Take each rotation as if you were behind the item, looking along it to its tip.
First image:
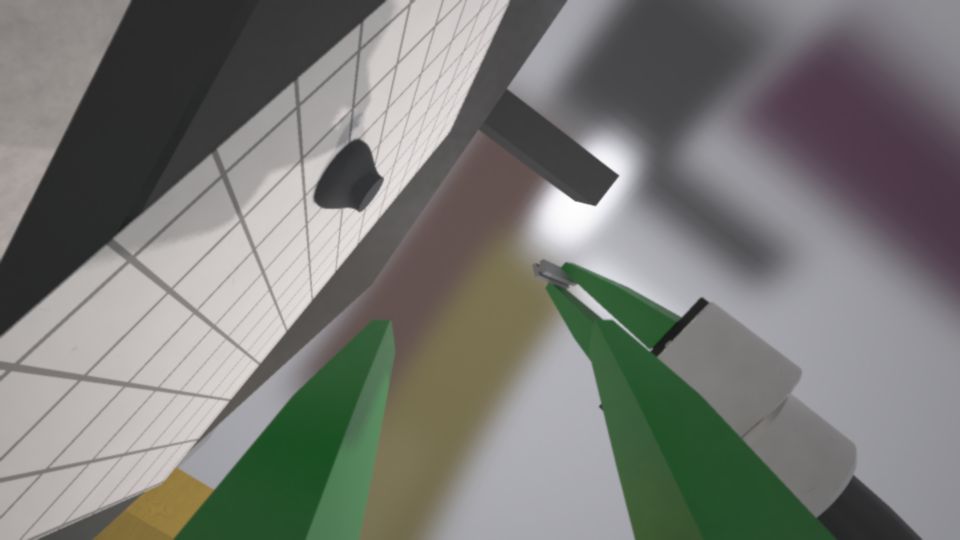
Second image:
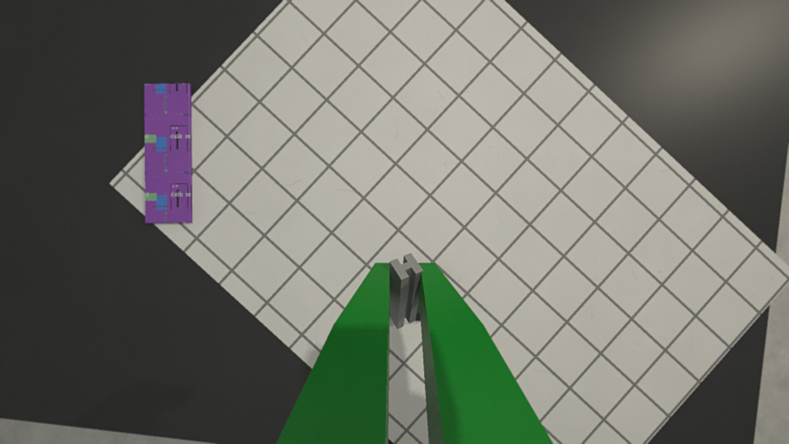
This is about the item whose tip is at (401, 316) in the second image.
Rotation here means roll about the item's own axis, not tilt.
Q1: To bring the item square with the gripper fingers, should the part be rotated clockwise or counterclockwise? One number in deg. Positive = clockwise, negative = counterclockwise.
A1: 28
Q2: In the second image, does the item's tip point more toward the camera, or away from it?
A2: away
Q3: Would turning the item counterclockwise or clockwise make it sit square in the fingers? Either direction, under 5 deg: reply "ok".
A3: clockwise
